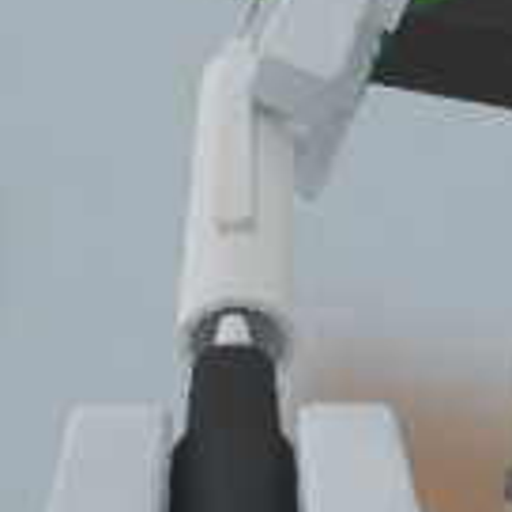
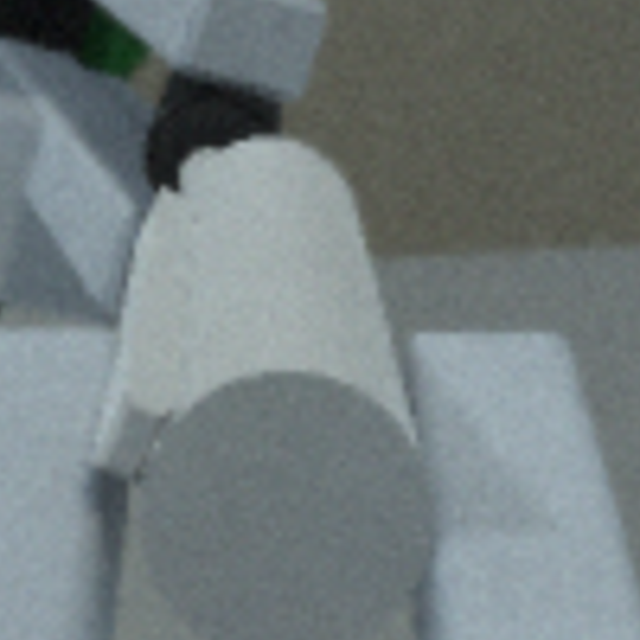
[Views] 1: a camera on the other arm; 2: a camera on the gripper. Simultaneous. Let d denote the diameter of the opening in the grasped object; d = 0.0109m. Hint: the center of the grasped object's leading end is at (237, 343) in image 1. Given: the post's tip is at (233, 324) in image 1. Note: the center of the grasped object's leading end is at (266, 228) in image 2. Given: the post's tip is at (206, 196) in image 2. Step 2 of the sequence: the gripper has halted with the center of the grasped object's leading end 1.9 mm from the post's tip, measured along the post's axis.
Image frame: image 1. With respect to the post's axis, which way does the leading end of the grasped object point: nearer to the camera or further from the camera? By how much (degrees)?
1° nearer
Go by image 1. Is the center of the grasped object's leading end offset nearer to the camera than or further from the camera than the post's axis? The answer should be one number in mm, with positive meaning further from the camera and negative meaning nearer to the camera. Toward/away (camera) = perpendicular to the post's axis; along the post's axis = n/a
4.9
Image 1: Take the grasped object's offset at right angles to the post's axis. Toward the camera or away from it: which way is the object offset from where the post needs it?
Away
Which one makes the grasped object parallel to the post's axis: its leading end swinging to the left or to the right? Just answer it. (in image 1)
Right
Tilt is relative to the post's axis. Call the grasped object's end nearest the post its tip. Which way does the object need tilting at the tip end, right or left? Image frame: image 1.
Right
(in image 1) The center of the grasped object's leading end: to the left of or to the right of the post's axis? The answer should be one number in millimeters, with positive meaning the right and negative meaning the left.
0.5
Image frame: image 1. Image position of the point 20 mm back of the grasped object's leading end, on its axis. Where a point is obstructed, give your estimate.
(241, 227)
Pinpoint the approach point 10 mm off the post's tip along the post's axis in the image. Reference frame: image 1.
(233, 260)
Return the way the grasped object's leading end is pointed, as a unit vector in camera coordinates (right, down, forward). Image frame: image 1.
[-0.03, 0.49, -0.87]
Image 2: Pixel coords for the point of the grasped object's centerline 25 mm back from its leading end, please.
(273, 329)
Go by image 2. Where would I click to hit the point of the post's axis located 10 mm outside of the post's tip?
(202, 224)
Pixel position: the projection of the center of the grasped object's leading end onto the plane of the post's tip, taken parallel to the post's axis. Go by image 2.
(266, 222)
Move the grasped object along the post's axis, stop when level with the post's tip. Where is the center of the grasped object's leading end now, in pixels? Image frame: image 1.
(238, 357)
